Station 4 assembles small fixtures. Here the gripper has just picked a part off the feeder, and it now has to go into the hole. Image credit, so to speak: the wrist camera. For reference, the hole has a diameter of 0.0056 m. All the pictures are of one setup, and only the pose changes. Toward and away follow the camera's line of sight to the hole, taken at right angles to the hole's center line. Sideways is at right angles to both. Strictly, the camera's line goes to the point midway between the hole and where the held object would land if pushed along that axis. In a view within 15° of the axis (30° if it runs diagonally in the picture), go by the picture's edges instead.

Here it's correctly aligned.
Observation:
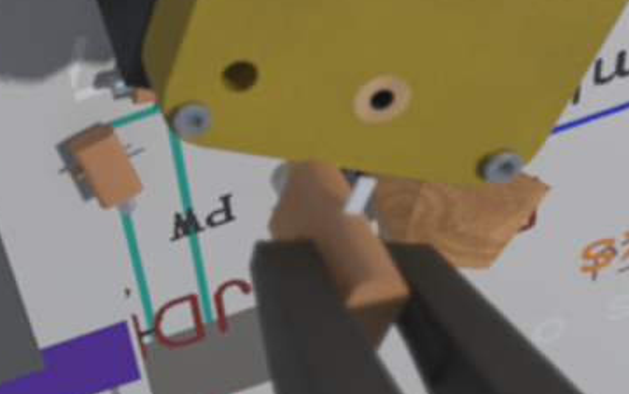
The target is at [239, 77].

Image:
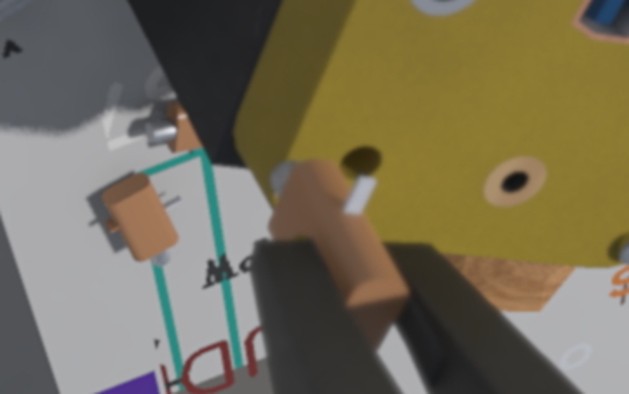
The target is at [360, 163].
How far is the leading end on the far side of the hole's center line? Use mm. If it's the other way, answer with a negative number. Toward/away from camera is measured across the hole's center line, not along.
-7
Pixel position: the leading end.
[290, 175]

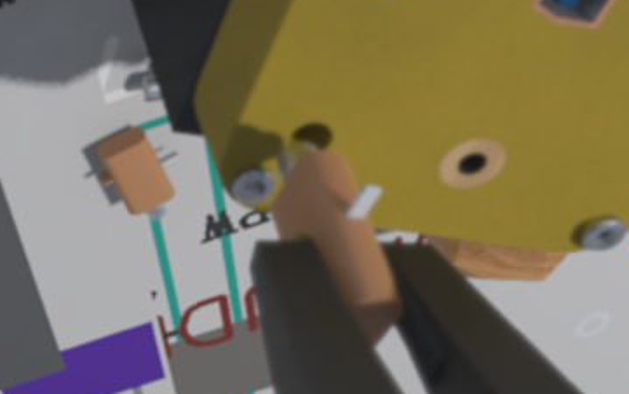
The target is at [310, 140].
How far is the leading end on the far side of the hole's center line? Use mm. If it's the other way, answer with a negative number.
-2
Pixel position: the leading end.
[296, 155]

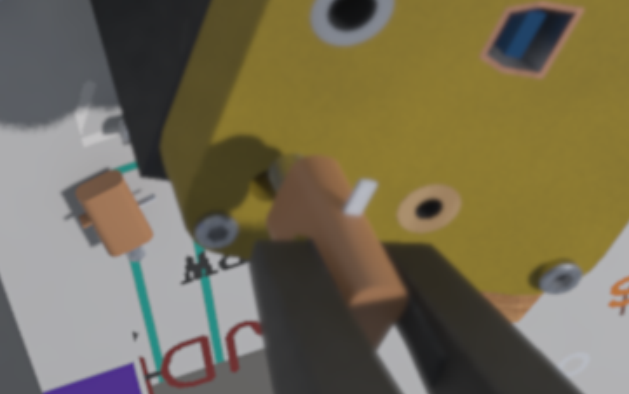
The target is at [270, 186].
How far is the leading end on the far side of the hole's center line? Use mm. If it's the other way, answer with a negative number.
-4
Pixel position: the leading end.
[288, 168]

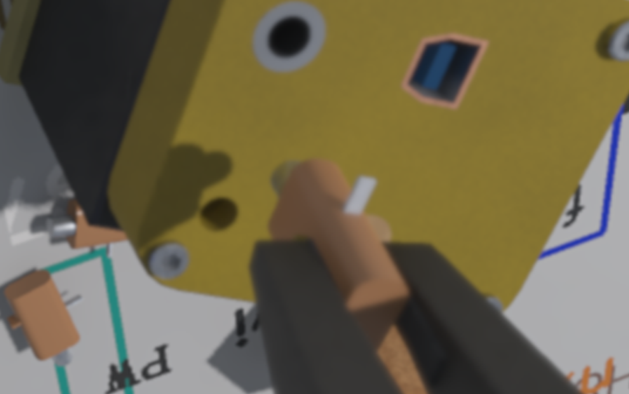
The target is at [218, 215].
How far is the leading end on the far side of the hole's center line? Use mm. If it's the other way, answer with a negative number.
-5
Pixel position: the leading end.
[290, 175]
